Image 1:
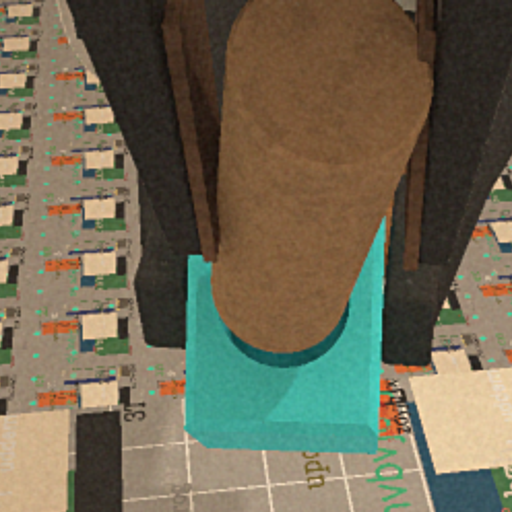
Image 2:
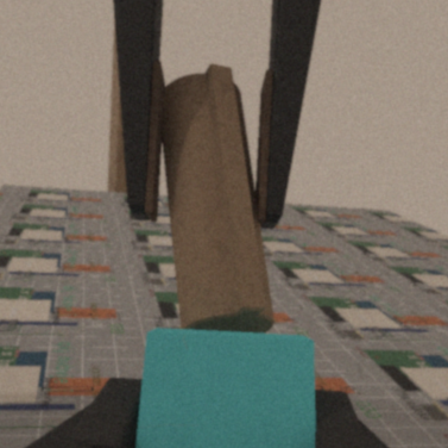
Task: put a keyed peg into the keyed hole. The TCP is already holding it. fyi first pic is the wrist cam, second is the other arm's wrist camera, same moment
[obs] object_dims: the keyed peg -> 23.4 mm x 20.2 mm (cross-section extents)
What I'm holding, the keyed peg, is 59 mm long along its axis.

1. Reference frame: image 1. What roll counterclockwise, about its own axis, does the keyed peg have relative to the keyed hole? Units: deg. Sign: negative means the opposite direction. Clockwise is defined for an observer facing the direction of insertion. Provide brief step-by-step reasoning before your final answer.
Across its tip, its midline runs from (218, 304) to (338, 272)
Matched to the keyed hole, that would run from (215, 282) to (341, 293)
So it's rolled about 20° counterclockwise
Answer: 20
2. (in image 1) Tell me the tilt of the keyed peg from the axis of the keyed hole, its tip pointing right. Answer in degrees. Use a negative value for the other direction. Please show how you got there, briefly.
Tip at (279, 287)
50 mm back along its center line: (320, 117)
If it were straight, that would be at (240, 160)
The difference has a component of 78.7 px right
At about 9.63 px/mm, that's 78.7 / 9.63 = 8.2 mm
Its tail end leans asin(8.2 / 50) = 9° that way, so its tip points left
Answer: -9
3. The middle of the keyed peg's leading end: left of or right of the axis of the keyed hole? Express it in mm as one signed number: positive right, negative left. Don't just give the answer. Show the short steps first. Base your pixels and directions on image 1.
Tip at (279, 287), keyed hole at (283, 301)
Gap along the axis ≈ 8.1 mm
Pushed straight in, it lands at (283, 301)
Its miss has a component of 0.3 px left
Scale that way ≈ 6.39 px/mm
Offset = 0.3 / 6.39 = 0.0 mm
Answer: 0.0
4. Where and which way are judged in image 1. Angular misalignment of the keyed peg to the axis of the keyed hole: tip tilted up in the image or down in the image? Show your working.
Tip at (279, 287)
50 mm back along its center line: (320, 117)
If it were straight, that would be at (240, 160)
The difference has a component of 47.3 px up in the image
At about 9.72 px/mm, that's 47.3 / 9.72 = 4.9 mm
Its tail end leans asin(4.9 / 50) = 6° that way, so its tip points down in the image
Answer: down
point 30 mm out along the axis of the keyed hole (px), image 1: (266, 243)
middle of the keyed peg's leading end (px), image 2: (228, 330)
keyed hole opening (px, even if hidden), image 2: (226, 365)
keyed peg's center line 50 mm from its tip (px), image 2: (203, 131)
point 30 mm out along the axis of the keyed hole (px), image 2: (231, 242)
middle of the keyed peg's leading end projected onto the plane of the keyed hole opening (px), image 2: (227, 366)
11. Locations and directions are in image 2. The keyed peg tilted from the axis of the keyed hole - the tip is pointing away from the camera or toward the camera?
away
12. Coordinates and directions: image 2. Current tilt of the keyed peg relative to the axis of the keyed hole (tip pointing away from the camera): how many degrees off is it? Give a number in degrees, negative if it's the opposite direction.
6
